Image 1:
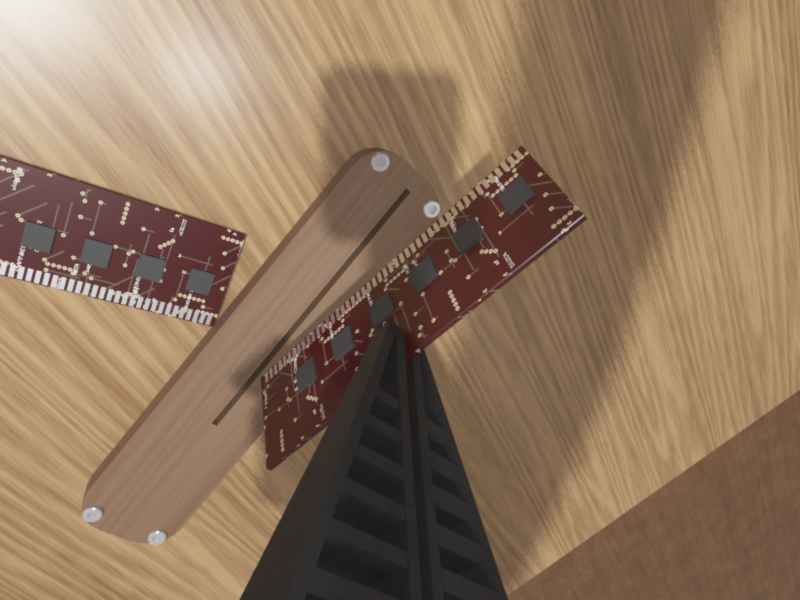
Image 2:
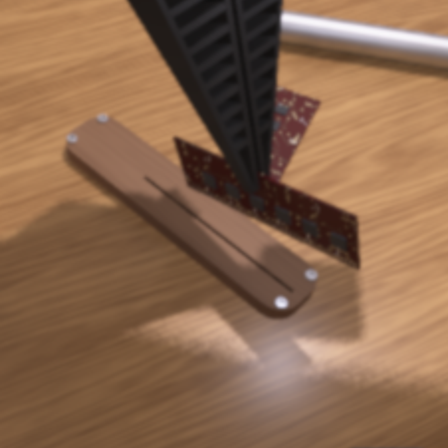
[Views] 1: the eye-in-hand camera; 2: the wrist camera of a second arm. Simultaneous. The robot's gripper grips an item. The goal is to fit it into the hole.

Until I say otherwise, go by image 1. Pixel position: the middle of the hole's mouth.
(308, 310)
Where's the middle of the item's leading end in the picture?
(379, 274)
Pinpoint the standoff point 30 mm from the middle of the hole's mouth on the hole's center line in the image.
(328, 353)
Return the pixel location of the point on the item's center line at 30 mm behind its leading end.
(406, 355)
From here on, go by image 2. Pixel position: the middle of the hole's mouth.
(214, 231)
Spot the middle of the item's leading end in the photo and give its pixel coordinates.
(266, 224)
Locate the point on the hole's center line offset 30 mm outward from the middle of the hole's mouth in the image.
(223, 189)
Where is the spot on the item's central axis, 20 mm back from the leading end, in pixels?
(259, 191)
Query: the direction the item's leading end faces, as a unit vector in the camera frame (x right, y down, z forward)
[0.28, 0.59, 0.76]
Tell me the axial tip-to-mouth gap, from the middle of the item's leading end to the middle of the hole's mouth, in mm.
26.3 mm
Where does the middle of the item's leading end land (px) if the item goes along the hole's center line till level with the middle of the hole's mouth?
(255, 259)
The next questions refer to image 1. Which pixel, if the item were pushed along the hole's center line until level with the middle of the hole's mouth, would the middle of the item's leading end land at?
(355, 246)
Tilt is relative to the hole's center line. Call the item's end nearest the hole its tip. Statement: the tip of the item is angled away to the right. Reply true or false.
true
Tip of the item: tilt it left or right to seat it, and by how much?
Left by 4°
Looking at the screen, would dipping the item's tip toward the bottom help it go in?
Yes
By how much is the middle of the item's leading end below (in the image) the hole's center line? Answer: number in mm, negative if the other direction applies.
-19.3
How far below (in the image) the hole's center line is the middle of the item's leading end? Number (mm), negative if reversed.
-19.3
